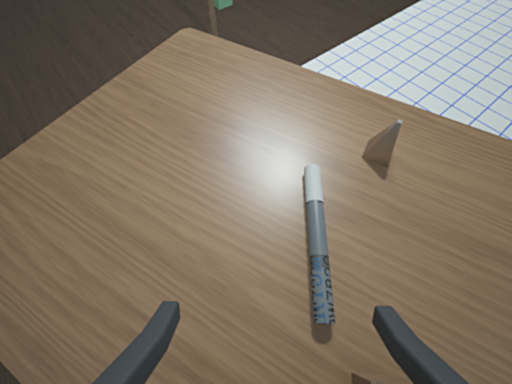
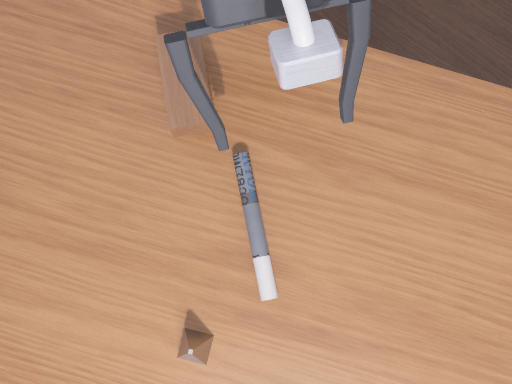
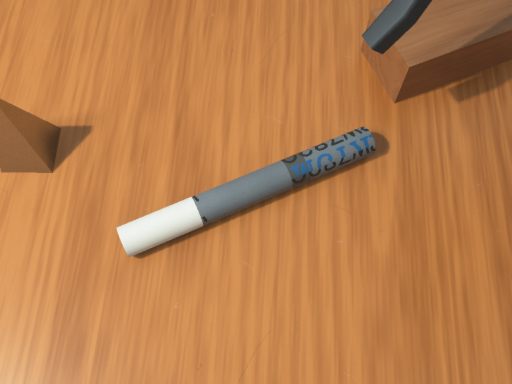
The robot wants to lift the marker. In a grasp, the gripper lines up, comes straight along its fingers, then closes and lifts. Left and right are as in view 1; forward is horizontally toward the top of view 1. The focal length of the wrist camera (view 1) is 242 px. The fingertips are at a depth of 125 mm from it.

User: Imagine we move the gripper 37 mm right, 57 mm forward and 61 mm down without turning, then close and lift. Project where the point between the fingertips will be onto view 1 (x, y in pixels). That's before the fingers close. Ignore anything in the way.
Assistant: (312, 242)

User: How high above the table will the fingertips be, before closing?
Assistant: 12 mm

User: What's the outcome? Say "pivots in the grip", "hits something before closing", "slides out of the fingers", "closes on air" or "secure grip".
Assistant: secure grip
